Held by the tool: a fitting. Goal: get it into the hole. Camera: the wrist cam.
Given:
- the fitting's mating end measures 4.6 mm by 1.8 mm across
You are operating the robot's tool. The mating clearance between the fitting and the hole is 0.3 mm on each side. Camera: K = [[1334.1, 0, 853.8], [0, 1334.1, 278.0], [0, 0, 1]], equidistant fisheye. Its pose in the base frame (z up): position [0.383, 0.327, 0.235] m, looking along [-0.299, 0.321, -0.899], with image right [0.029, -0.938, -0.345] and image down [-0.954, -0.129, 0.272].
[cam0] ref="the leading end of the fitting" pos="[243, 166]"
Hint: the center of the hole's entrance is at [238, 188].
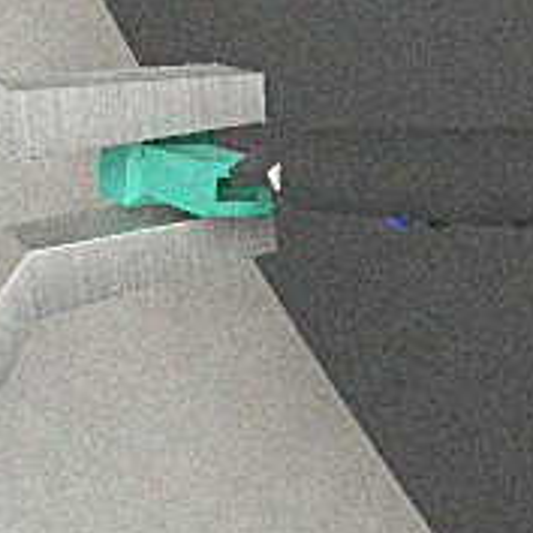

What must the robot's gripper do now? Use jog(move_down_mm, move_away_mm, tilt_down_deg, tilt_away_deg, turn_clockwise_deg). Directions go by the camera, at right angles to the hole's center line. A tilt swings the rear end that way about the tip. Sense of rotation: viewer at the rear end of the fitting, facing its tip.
jog(2.3, 2.0, 6, 2, 30)
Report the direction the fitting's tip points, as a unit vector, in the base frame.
[-0.12, 0.96, -0.25]
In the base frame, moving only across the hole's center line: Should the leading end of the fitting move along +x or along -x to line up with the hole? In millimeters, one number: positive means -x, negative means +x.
3
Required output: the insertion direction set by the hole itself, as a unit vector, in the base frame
[0.00, 0.96, -0.27]
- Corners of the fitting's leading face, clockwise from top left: [226, 169], [253, 150], [259, 163], [232, 181]
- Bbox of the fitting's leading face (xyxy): [226, 150, 259, 181]
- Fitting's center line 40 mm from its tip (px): [489, 176]
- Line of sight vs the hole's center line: 30.1°
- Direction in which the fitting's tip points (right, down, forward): [-0.82, -0.08, 0.57]
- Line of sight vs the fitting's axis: 28.7°
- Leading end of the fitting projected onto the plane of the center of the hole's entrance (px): [229, 162]
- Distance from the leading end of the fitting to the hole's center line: 3 mm
